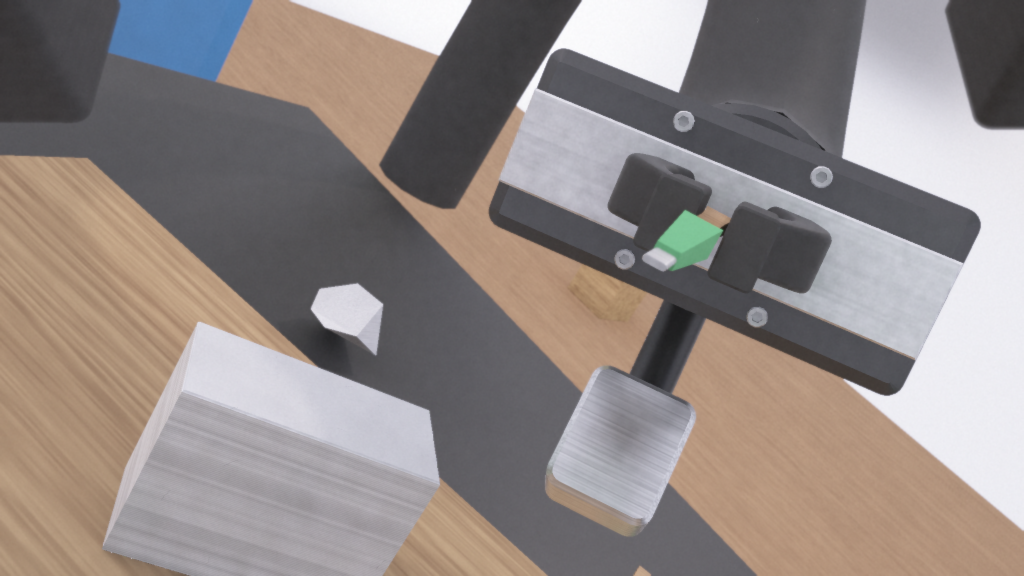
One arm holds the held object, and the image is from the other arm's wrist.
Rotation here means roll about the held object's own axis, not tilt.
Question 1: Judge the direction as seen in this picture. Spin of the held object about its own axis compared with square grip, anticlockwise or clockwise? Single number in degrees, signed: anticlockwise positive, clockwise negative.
-5
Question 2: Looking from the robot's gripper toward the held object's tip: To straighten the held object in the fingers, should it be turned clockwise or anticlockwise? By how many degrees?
clockwise, 5°
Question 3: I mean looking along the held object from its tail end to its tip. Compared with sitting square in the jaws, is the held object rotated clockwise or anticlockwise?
anticlockwise
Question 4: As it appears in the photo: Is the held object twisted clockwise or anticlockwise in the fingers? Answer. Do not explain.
clockwise
